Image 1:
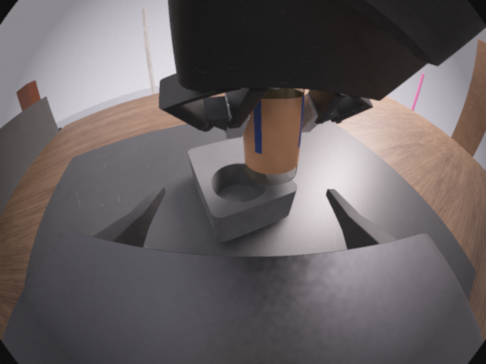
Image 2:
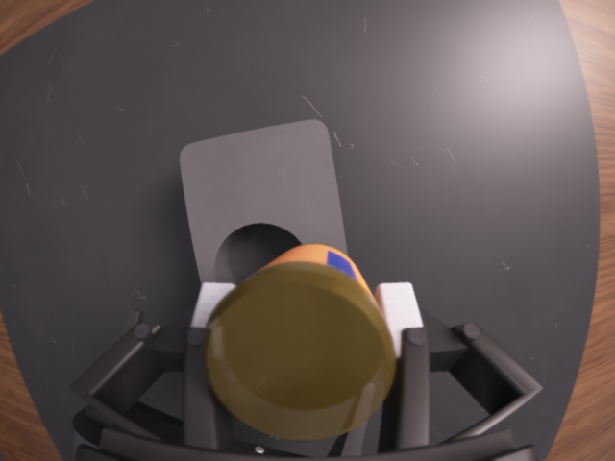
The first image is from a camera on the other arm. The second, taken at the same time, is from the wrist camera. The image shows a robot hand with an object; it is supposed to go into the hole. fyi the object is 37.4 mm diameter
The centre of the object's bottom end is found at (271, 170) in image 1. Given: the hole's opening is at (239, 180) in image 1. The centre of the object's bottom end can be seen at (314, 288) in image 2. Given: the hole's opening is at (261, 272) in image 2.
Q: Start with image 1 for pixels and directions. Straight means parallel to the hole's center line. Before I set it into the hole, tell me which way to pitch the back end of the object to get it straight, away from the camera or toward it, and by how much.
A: Toward the camera by 3°
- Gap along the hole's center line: 8.5 mm
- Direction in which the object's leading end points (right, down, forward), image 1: [0.07, 0.77, 0.64]
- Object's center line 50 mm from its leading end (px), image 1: (272, 102)

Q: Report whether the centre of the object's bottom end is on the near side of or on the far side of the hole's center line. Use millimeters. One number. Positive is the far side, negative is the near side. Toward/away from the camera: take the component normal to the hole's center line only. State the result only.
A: 4.0

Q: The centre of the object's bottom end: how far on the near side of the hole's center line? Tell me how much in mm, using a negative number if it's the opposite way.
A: -4.0
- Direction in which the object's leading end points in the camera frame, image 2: [0.08, -0.02, 1.00]

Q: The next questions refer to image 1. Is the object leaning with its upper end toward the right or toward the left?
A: Its upper end is leaning toward the left.
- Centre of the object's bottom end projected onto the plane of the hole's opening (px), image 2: (314, 283)
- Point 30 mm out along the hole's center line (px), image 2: (247, 293)
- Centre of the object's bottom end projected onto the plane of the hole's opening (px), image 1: (269, 179)

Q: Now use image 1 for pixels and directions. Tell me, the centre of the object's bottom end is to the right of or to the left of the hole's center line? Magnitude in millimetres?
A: Right, 22.6 mm

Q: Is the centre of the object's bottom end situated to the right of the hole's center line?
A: Yes
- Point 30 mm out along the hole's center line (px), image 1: (239, 146)

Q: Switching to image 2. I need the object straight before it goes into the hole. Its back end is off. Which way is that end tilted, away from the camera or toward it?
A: Toward the camera.

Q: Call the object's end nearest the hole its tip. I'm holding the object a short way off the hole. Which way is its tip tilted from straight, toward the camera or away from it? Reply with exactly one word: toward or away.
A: away

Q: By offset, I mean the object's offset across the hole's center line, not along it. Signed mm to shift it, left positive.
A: 22.8 mm

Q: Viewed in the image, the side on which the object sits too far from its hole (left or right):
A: Right
